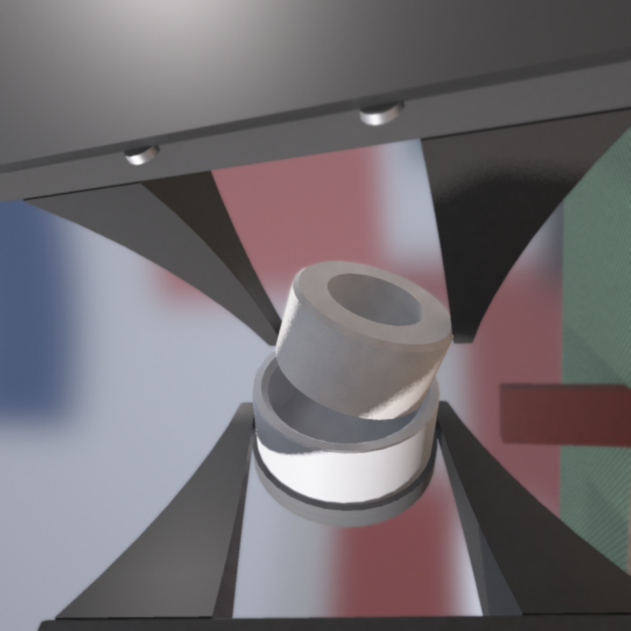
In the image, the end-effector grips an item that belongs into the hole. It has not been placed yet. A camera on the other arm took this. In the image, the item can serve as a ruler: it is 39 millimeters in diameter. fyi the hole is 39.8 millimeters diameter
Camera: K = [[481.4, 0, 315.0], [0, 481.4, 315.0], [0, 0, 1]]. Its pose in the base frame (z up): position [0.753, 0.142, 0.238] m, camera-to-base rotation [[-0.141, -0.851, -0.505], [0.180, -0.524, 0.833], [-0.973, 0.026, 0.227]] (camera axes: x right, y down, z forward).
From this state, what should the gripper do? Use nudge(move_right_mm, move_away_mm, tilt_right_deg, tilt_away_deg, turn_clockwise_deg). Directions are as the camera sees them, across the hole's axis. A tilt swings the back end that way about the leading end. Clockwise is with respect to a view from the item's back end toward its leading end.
nudge(-1.6, -0.1, -15, -3, 0)

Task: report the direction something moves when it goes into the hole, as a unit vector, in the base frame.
[-0.99, 0.00, 0.13]

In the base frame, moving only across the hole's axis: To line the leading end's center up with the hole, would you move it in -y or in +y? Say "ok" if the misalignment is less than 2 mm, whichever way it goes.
ok

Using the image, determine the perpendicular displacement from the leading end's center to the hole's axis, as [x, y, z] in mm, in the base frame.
[0.2, -0.3, 1.6]

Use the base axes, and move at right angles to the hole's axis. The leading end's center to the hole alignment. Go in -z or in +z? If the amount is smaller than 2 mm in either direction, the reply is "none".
none

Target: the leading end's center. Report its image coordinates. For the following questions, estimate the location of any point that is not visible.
(351, 364)

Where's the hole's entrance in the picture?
(344, 380)

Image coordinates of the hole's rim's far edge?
(346, 337)

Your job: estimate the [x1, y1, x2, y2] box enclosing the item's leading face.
[275, 321, 425, 418]

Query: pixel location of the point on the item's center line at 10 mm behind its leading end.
(363, 331)

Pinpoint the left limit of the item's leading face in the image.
(276, 344)

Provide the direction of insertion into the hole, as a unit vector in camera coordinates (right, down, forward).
[0.02, 0.85, 0.53]

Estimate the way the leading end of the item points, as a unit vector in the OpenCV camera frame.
[-0.25, 0.84, 0.48]

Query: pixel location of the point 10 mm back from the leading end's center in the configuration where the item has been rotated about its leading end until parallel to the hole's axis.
(352, 331)

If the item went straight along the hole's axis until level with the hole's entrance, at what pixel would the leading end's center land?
(351, 380)
